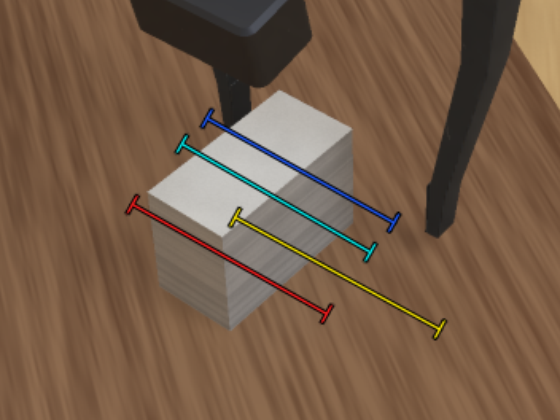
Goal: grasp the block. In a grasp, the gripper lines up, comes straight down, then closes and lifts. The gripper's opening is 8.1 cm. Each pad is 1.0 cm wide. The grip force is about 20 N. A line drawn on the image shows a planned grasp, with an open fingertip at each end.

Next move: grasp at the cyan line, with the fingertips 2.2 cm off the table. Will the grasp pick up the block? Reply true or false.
true
